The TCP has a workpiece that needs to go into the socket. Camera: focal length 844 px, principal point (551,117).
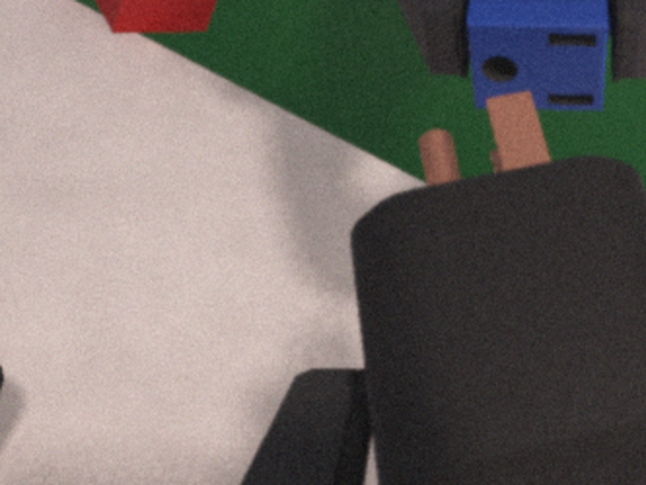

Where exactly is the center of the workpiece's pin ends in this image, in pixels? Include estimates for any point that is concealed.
(474,129)
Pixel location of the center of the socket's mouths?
(537,70)
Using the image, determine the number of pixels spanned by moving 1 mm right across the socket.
6.5
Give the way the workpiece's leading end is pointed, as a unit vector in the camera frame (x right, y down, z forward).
[-0.24, -0.78, 0.58]
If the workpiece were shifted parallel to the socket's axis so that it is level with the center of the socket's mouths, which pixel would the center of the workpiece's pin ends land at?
(481,76)
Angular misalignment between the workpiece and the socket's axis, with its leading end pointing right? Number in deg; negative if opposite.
-16
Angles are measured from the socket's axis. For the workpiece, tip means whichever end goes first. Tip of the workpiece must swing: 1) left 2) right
2
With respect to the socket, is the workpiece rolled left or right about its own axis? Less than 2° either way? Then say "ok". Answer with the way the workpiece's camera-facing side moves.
ok
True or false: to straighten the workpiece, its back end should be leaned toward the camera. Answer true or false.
true
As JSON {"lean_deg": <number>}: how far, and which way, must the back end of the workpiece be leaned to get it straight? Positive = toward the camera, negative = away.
{"lean_deg": 4}
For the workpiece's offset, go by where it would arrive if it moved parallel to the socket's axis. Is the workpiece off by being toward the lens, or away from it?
Away from the lens, 2.5 mm.
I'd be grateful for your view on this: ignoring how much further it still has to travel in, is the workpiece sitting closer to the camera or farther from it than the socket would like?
farther
